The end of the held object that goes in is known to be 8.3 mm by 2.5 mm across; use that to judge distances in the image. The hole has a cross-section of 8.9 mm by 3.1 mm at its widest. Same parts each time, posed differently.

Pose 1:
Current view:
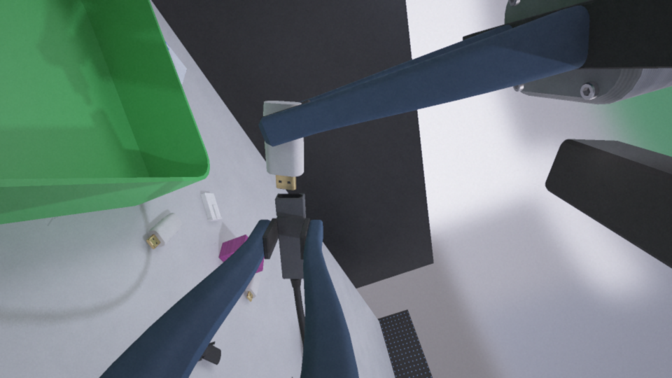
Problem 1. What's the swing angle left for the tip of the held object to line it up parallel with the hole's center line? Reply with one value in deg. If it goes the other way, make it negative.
-1.8
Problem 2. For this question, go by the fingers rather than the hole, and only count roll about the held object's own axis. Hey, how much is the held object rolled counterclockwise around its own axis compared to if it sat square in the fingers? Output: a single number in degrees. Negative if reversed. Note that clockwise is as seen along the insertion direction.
-10.5
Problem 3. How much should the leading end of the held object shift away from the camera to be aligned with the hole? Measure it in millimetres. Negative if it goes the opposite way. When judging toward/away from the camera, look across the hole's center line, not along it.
1
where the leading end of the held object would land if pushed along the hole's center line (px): (286, 197)

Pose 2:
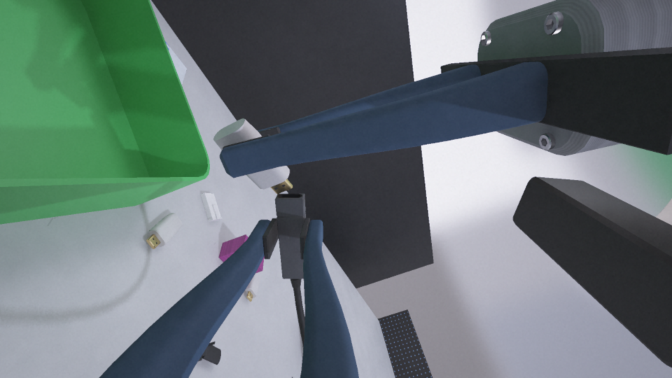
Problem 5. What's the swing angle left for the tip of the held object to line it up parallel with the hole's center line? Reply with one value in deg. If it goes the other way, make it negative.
30.0
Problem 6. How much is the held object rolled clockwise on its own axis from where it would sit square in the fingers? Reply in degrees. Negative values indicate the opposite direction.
8.7
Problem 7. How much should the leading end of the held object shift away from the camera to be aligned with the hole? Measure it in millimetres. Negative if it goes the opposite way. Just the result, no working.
-2
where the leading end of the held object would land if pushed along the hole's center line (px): (284, 194)

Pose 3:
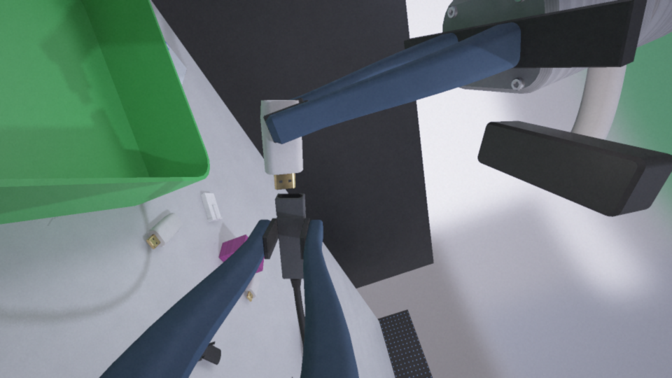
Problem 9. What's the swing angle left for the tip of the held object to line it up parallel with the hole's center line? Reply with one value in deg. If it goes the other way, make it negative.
-0.9
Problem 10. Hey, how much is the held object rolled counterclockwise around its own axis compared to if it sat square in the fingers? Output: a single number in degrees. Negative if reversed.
-0.1
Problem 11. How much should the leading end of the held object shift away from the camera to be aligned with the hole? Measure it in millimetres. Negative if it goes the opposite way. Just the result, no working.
2
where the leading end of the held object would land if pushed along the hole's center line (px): (286, 198)

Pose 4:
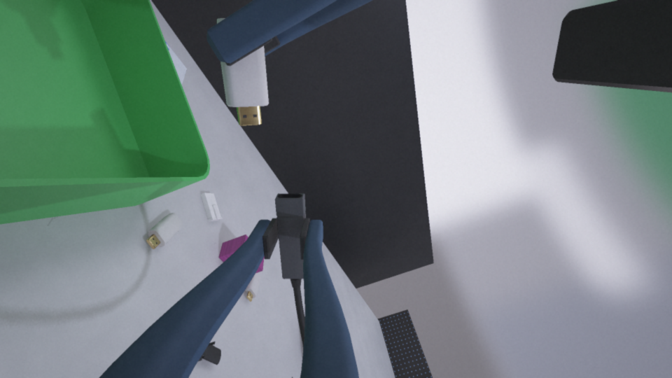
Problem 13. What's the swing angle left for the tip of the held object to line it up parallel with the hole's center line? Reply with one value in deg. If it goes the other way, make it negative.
-0.4
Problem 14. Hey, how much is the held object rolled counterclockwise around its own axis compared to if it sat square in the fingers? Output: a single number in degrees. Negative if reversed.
23.8
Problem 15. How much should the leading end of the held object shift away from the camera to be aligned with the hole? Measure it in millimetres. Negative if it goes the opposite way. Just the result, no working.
-4
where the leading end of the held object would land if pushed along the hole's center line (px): (259, 195)
